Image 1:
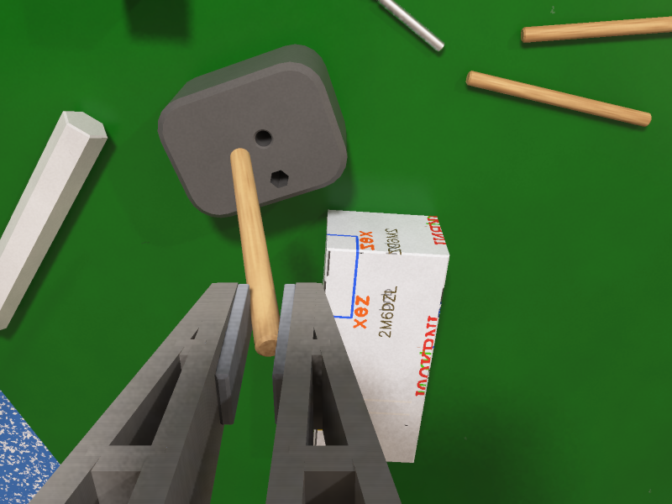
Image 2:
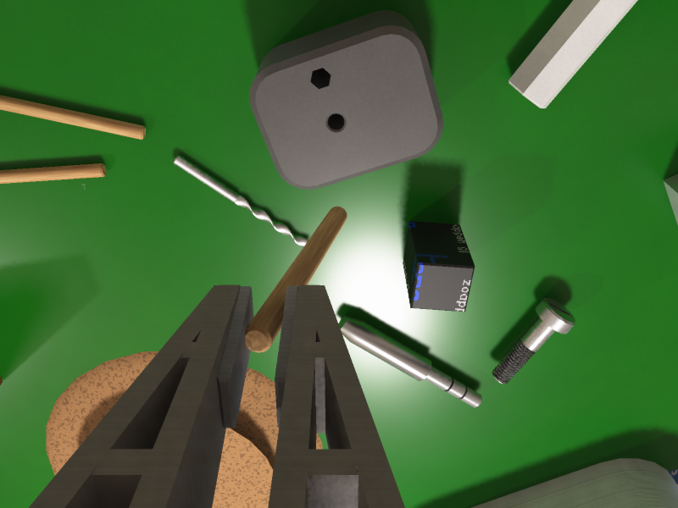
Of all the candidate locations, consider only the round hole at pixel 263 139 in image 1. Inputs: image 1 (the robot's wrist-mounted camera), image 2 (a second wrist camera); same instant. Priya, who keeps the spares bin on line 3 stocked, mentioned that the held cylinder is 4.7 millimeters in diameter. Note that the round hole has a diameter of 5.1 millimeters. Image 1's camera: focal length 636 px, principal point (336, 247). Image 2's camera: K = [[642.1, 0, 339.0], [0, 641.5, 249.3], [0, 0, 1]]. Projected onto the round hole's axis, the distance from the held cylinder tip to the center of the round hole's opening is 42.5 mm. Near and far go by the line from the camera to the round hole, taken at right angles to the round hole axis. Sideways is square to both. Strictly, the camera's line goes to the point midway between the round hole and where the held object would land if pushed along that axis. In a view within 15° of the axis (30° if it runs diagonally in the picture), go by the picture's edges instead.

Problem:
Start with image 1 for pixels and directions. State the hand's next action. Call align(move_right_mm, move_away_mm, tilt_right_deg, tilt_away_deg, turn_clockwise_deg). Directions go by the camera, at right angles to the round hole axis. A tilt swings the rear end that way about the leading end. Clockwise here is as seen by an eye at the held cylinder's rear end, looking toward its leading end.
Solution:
align(4.3, 9.0, -13, -3, 0)
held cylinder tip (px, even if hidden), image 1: (239, 156)
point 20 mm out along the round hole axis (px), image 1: (255, 162)
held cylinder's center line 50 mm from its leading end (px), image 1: (260, 288)
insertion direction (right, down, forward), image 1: [0.00, -0.47, 0.88]
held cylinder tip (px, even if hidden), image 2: (338, 214)
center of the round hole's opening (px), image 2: (336, 122)
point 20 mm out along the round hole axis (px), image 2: (335, 145)
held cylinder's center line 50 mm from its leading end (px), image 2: (282, 299)
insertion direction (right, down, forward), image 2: [0.00, -0.48, 0.87]
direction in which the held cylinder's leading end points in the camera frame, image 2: [0.19, -0.35, 0.92]
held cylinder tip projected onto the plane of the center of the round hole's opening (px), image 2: (338, 154)
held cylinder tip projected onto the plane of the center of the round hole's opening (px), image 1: (259, 107)
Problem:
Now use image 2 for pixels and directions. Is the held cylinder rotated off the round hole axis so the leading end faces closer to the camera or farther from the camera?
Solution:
farther
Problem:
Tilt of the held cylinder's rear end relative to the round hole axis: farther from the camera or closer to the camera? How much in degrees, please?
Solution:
closer, 8°
